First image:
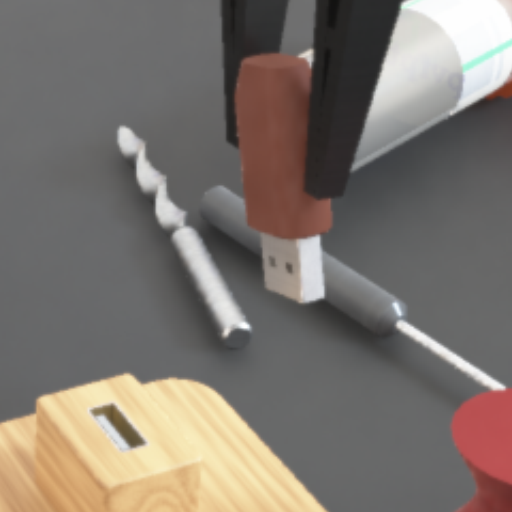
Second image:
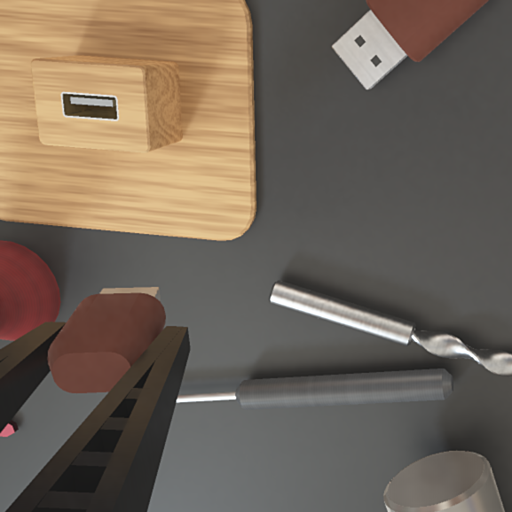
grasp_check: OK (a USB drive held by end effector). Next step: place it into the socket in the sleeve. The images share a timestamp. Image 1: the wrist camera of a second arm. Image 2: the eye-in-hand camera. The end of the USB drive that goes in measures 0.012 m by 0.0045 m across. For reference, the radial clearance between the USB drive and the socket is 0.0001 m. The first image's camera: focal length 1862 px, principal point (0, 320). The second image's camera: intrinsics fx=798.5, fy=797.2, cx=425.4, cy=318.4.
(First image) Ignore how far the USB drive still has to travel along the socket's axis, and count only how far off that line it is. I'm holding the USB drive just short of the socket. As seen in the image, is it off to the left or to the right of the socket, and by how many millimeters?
To the right, 27.7 mm

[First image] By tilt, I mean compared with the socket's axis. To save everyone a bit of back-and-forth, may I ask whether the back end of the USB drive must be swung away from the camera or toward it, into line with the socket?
Toward

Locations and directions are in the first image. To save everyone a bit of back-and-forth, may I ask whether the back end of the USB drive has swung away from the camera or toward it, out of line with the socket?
Away

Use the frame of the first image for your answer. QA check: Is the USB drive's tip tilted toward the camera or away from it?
The tip is tilted 15° toward the camera.

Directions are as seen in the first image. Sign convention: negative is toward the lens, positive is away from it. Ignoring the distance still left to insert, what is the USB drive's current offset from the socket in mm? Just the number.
30.3

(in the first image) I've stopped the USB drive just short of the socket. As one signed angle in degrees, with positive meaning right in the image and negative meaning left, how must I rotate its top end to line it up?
10°

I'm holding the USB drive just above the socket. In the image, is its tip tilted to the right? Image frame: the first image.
Yes
